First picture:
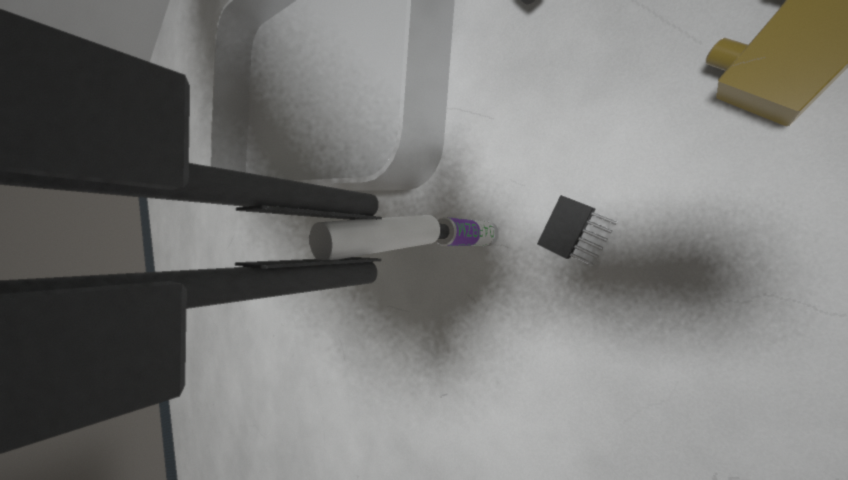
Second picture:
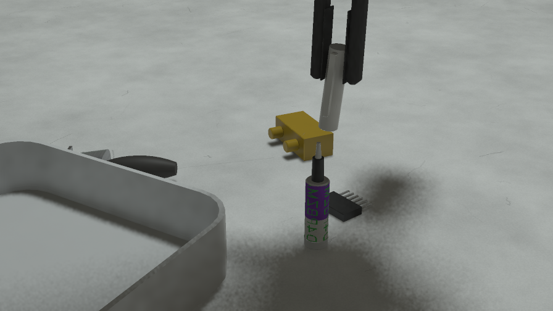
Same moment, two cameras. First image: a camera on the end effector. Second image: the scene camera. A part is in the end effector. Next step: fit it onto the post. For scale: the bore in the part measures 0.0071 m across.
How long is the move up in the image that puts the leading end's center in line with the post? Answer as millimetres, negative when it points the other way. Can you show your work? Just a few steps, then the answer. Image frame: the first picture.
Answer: Leading end at (429, 229), post at (410, 229)
Gap along the axis ≈ 3.3 mm
Pushed straight on, it lands at (435, 229)
Its miss has a component of 1.6 px up in the image
Scale that way ≈ 2.96 px/mm
Offset = 1.6 / 2.96 = 0.5 mm
Answer: -0.5
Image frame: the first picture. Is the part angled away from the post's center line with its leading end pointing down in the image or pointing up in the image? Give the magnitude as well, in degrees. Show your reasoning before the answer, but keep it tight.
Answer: Leading end at (429, 229)
30 mm back along its center line: (354, 238)
If it were straight, that would be at (354, 225)
The difference has a component of 13.0 px down in the image
At about 3.98 px/mm, that's 13.0 / 3.98 = 3.3 mm
Its rear end leans asin(3.3 / 30) = 6° that way, so its leading end points up in the image
Answer: Up, 6°
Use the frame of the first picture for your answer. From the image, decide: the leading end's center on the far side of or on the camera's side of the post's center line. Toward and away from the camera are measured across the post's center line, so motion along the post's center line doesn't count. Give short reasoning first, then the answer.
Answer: The first picture: leading end at (429, 229), post at (410, 229)
The second picture: leading end at (328, 127), post at (318, 142)
Let g be the gap along the axis, d the offset away from the first picture's camera, and s the offset downward in the first picture
s ≈ -0.5 mm
In the first picture it looks -5.9 mm out along the axis: 0.67 g + 0.75 d = -5.9
In the second picture it looks 7.2 mm out along the axis: 0.91 g - 0.38 d - 0.18 s = 7.2
Solving: g = 3.3 mm, d = -10.8 mm
Answer: Camera's side
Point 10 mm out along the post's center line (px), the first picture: (390, 228)
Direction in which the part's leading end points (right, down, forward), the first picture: [0.64, -0.10, 0.77]
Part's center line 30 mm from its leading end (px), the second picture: (336, 67)
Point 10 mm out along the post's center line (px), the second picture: (319, 122)
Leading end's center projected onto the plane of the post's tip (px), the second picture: (327, 133)
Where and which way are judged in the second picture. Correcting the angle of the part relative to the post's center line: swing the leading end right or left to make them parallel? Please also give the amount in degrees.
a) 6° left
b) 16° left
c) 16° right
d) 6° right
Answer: d
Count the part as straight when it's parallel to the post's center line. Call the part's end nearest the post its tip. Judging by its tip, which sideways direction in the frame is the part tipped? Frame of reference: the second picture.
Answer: Left
